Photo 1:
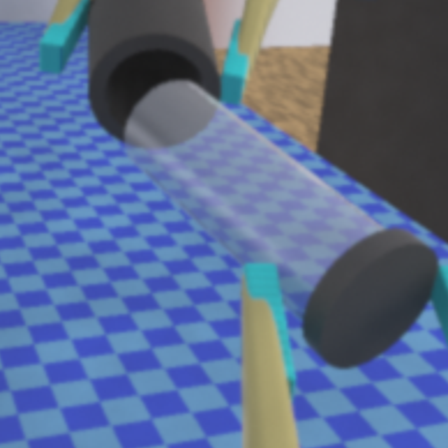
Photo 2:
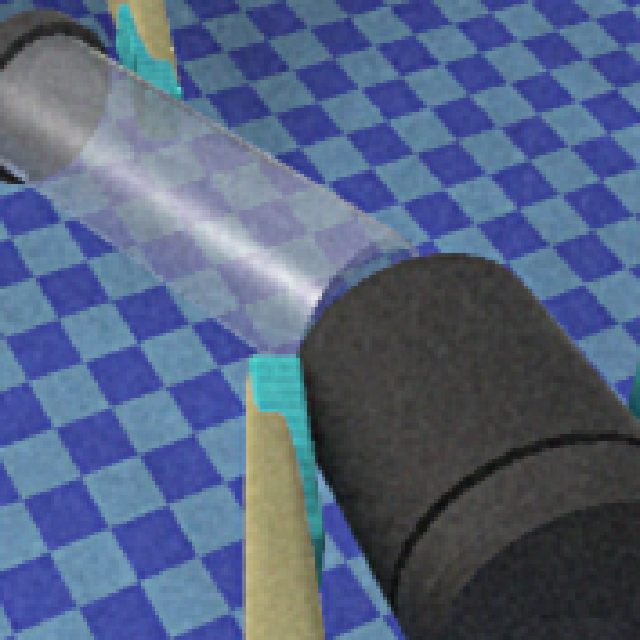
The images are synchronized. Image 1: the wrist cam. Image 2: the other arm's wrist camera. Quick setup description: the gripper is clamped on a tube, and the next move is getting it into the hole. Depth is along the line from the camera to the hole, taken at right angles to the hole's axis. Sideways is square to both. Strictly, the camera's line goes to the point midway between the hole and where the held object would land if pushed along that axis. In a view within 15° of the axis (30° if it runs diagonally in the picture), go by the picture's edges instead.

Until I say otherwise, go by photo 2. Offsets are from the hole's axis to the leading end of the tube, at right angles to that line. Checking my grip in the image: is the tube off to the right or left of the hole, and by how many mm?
Left, 2.5 mm
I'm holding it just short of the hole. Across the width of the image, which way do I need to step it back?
To the right.
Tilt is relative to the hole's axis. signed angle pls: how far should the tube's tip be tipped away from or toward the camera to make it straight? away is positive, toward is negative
-19°
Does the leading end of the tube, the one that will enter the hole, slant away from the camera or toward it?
away
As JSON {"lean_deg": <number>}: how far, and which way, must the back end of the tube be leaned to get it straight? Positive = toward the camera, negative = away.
{"lean_deg": -19}
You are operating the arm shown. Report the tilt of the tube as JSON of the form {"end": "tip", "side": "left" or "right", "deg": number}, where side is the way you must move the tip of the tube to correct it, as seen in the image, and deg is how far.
{"end": "tip", "side": "left", "deg": 21}
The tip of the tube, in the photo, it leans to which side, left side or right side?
right
